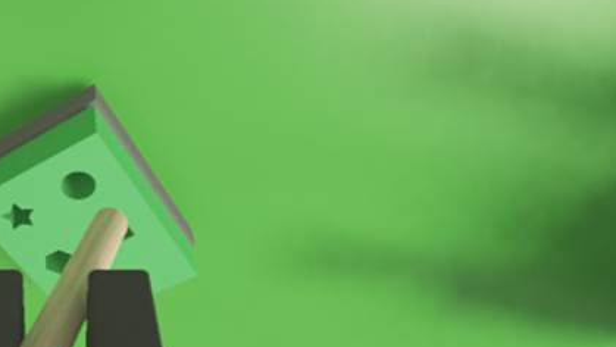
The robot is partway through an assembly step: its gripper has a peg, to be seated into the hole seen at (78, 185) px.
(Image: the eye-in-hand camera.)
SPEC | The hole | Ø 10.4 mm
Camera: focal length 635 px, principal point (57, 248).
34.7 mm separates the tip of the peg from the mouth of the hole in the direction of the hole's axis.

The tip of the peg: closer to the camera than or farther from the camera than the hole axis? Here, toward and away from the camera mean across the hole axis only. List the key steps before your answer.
Tip at (110, 223), hole at (78, 185)
Gap along the axis ≈ 34.7 mm
Pushed straight in, it lands at (102, 142)
Its miss has a component of 41.8 px closer to the camera
Scale that way ≈ 2.93 px/mm
Offset = 41.8 / 2.93 = 14.3 mm
=> Closer
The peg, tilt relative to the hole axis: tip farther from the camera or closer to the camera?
Farther
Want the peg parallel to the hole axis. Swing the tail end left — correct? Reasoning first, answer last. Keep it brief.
Tip at (110, 223)
30 mm back along its center line: (75, 291)
If it were straight, that would be at (119, 319)
The difference has a component of 42.0 px left
At about 5.07 px/mm, that's 42.0 / 5.07 = 8.3 mm
Its tail end leans asin(8.3 / 30) = 16° that way, so its tip points right
=> No
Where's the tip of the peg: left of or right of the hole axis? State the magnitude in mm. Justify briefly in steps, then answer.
Tip at (110, 223), hole at (78, 185)
Gap along the axis ≈ 34.7 mm
Pushed straight in, it lands at (102, 142)
Its miss has a component of 26.7 px right
Scale that way ≈ 3.54 px/mm
Offset = 26.7 / 3.54 = 7.5 mm
=> 7.5 mm right
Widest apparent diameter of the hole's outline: 36 px
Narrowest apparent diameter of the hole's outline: 29 px
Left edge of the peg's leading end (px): (93, 222)
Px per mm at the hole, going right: 3.4
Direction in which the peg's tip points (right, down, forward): [0.30, -0.48, 0.83]
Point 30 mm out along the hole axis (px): (81, 256)
